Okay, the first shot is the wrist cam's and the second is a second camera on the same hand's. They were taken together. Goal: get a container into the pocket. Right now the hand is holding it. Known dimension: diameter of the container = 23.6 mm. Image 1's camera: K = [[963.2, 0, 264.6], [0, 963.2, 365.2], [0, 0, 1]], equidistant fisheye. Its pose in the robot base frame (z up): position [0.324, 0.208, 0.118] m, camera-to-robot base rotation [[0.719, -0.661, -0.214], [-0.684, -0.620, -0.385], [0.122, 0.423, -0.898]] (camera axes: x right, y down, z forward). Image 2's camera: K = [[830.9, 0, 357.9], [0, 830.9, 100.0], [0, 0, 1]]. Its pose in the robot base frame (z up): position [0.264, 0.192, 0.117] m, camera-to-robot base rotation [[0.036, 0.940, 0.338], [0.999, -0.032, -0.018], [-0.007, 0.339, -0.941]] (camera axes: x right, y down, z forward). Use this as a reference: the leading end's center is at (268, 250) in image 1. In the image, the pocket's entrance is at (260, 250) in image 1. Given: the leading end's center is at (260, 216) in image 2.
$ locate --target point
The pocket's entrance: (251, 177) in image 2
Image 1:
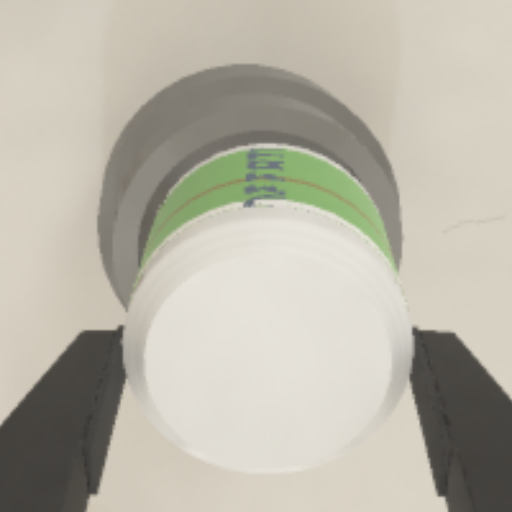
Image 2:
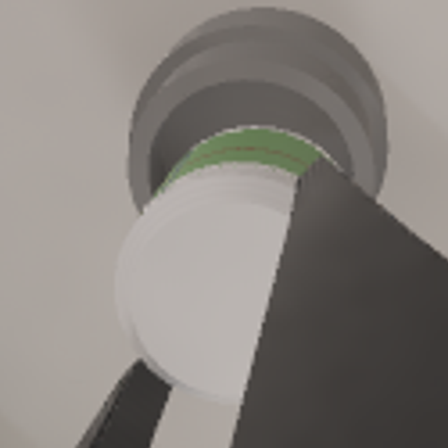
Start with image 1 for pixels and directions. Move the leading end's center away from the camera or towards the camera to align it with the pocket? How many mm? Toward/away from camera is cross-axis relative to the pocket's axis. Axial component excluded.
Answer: 2.5 mm away
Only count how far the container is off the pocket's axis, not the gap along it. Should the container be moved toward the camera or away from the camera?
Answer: away from the camera
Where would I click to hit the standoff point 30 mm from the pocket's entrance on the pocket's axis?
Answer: (303, 368)
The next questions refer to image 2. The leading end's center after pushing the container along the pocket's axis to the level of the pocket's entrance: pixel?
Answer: (267, 189)
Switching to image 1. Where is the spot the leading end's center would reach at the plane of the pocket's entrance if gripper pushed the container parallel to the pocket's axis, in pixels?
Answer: (259, 228)
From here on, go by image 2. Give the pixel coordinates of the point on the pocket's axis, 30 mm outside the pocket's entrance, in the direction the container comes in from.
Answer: (210, 311)
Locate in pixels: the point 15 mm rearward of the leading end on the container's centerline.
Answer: (245, 265)
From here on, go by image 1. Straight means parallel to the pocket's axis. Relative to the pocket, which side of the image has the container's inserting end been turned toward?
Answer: Right
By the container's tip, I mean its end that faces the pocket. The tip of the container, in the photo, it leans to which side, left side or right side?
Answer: right
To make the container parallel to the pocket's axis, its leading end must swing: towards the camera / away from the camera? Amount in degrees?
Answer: 2° away
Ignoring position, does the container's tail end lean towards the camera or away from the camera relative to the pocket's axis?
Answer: Away
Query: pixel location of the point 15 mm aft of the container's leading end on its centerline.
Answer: (267, 317)
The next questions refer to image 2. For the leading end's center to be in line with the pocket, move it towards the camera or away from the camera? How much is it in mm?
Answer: 1.0 mm towards
